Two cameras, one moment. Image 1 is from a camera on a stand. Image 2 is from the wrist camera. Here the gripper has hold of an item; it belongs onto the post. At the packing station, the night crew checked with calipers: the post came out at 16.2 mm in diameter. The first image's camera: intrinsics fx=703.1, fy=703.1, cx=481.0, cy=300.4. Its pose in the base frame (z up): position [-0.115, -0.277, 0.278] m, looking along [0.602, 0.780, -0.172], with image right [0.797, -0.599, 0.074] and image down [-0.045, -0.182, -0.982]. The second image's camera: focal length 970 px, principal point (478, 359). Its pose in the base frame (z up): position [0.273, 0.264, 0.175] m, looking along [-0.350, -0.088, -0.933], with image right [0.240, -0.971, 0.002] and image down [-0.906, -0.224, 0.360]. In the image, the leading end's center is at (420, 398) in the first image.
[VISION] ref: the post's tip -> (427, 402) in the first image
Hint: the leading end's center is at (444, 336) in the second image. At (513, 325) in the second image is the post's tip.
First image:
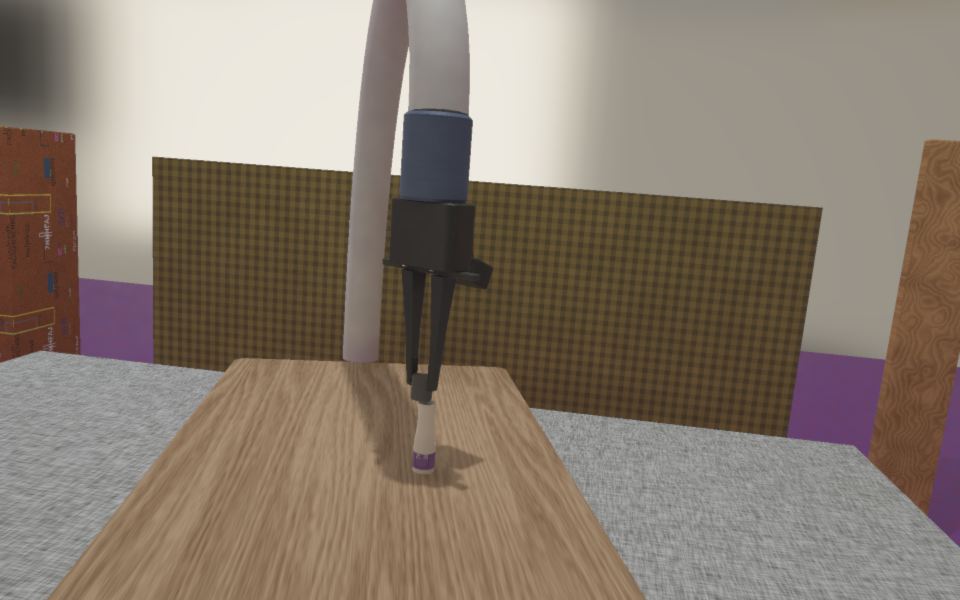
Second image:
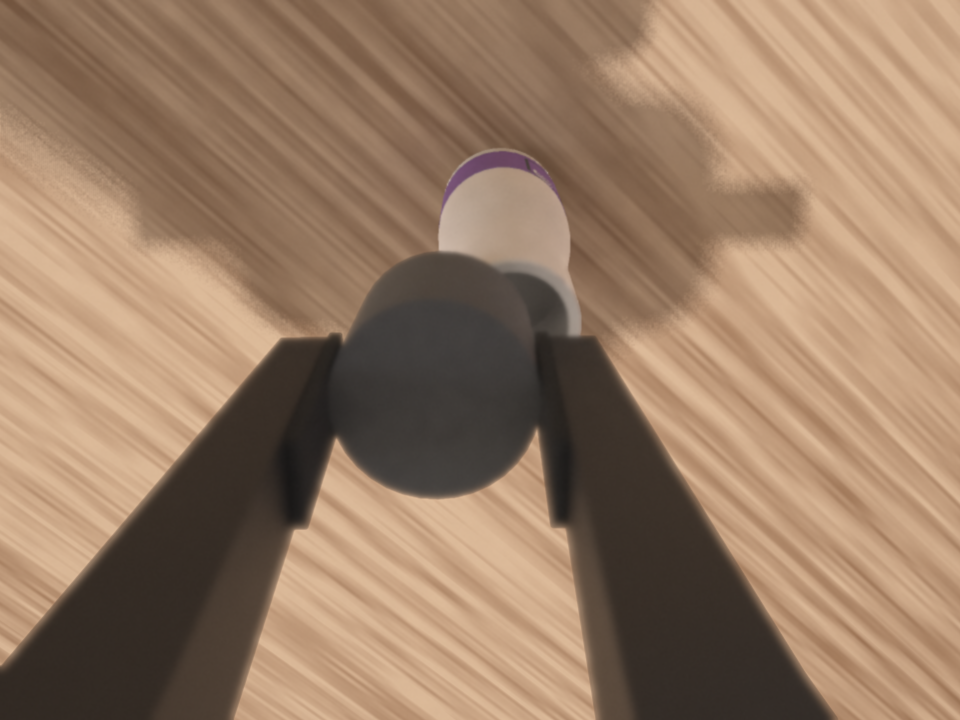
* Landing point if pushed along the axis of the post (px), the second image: (444, 330)
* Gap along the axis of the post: 1.9 mm
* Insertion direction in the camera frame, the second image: [0.00, -0.36, 0.93]
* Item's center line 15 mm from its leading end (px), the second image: (438, 377)
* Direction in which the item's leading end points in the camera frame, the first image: [-0.10, 0.99, 0.12]
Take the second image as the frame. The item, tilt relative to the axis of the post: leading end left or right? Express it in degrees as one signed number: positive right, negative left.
0.6
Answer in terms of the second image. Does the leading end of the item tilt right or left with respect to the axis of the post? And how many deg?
0.6 deg right
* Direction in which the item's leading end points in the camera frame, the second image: [0.01, -0.30, 0.95]
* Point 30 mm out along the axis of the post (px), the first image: (429, 371)
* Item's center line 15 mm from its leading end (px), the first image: (422, 383)
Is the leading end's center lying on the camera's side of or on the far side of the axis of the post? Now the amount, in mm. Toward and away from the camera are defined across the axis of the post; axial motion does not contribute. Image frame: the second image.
0.6 mm to the far side
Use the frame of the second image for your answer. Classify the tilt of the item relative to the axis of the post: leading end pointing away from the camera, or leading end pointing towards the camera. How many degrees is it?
3.4 deg away
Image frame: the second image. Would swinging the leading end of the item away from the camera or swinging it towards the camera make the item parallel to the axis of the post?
Towards
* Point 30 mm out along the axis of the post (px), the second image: (525, 435)
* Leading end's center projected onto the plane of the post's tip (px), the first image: (420, 400)
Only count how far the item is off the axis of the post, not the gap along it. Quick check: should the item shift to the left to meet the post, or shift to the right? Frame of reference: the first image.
It should shift to the right.
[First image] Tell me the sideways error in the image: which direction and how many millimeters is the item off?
Left, 6.4 mm
